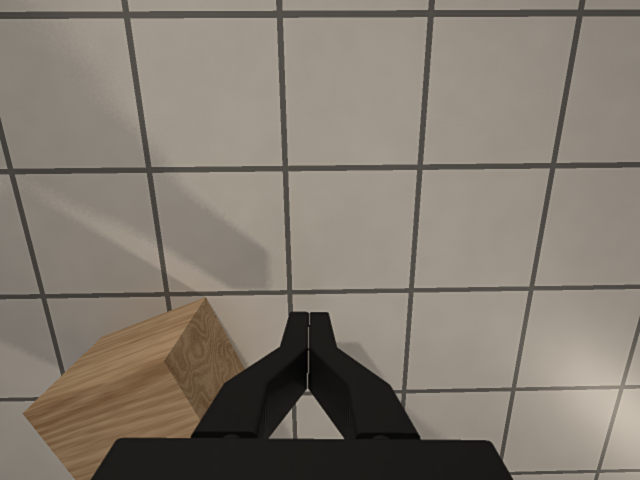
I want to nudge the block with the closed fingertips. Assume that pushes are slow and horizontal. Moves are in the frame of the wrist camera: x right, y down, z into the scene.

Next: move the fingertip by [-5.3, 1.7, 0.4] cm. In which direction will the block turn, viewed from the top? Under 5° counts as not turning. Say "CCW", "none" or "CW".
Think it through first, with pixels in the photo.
The push goes from [308, 331] to [190, 367].
In the photo, it goes mostly left.
The center of mass is at [154, 389]. Projected to the push's height, it's at [159, 381].
The push's line passes through the center of mass.
Pushing left, through the center of mass, slides it with almost no turn.
Answer: none

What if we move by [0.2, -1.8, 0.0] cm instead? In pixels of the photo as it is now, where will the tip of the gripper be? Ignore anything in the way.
[312, 290]
